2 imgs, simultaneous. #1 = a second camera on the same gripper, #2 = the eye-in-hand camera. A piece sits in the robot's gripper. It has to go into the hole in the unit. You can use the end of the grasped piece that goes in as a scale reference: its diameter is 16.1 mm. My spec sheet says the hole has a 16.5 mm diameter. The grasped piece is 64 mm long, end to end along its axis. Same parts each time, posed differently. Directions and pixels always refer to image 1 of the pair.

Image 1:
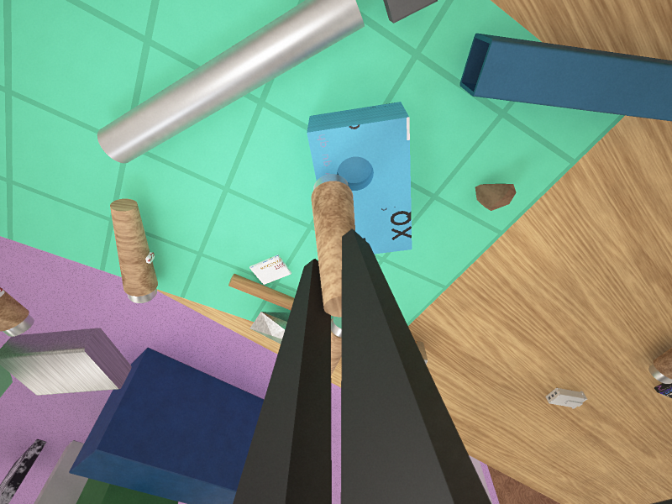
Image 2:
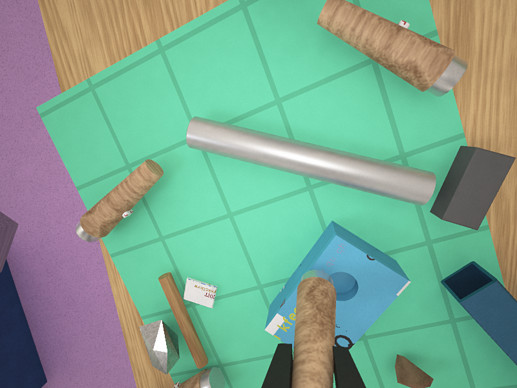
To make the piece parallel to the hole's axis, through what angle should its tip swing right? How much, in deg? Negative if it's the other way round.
3
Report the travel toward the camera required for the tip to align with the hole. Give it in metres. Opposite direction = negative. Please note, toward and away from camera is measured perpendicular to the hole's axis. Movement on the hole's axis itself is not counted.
0.0054
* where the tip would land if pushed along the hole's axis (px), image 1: [331, 186]
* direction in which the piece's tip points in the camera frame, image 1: [-0.07, -0.73, 0.68]

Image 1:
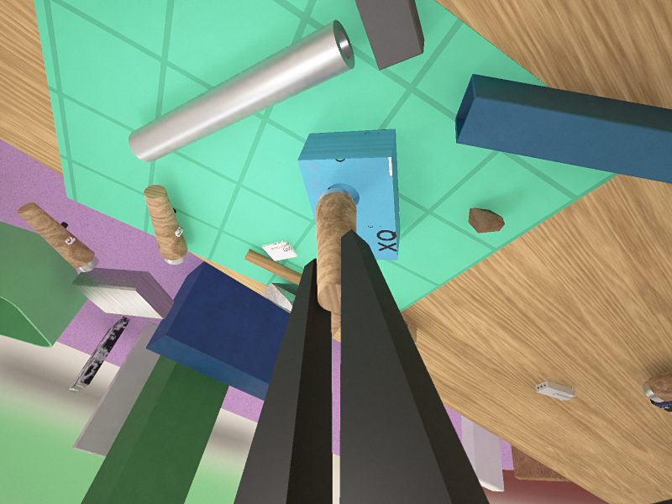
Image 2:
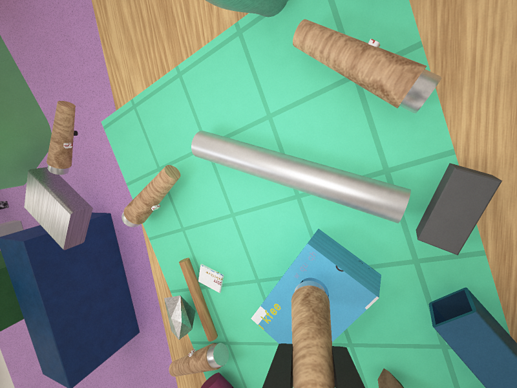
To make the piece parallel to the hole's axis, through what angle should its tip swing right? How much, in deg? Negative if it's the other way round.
8
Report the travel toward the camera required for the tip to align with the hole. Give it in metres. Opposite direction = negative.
-0.0015
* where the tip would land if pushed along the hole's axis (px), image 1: [338, 193]
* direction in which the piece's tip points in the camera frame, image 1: [0.00, -0.59, 0.81]

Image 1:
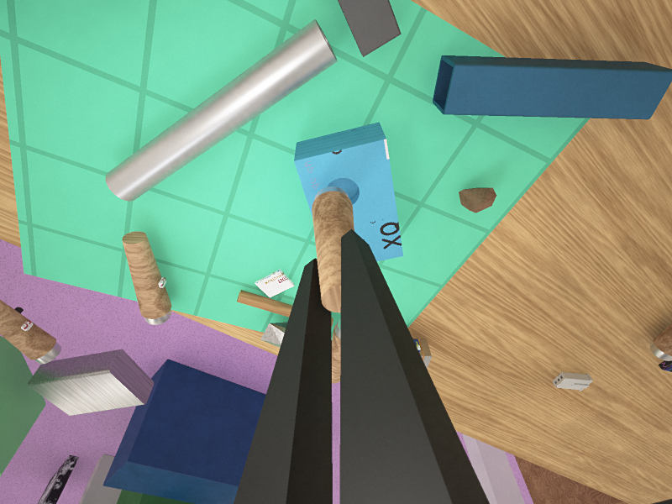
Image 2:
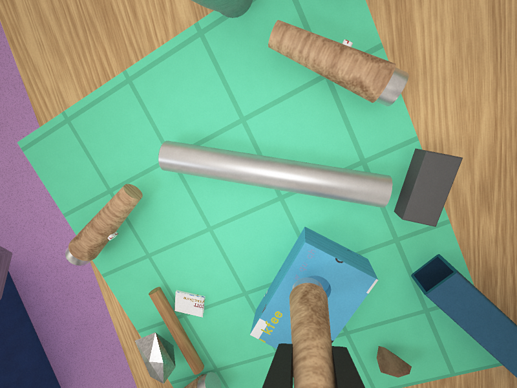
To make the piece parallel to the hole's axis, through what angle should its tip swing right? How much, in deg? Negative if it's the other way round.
1
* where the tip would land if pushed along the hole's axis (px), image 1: [331, 194]
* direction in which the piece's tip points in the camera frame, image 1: [-0.05, -0.61, 0.79]

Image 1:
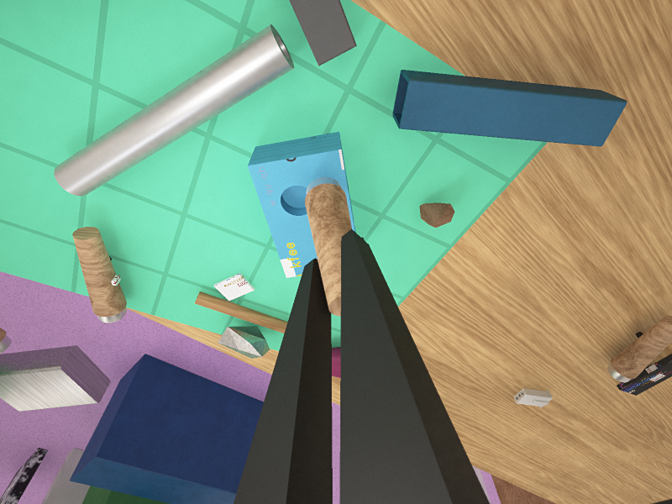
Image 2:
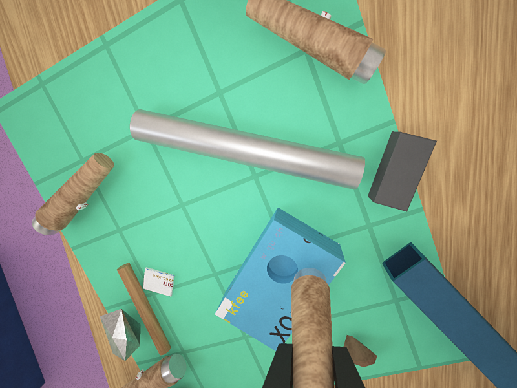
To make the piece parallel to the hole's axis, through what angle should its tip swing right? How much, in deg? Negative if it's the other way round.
7
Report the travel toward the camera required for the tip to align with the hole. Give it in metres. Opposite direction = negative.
-0.0085
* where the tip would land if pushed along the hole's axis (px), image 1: [323, 187]
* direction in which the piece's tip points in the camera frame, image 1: [-0.14, -0.71, 0.69]

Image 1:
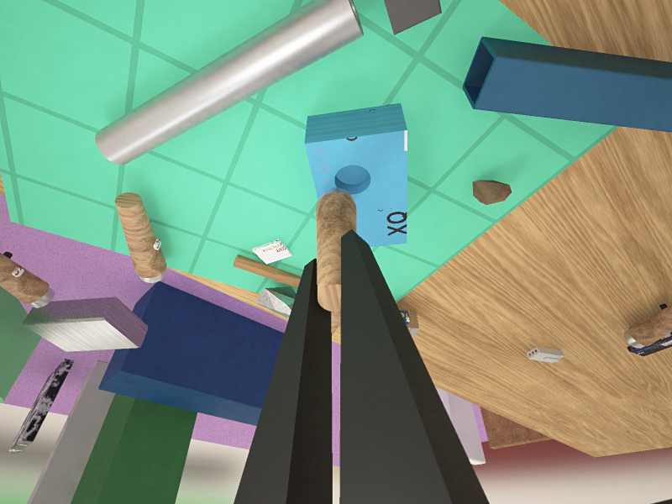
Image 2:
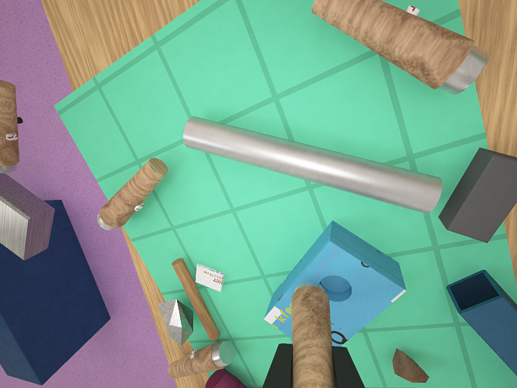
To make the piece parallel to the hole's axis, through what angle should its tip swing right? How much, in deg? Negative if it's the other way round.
1
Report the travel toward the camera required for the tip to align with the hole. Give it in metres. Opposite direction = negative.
0.0100
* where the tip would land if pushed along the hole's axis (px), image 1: [336, 197]
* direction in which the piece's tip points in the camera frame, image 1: [0.00, -0.59, 0.81]
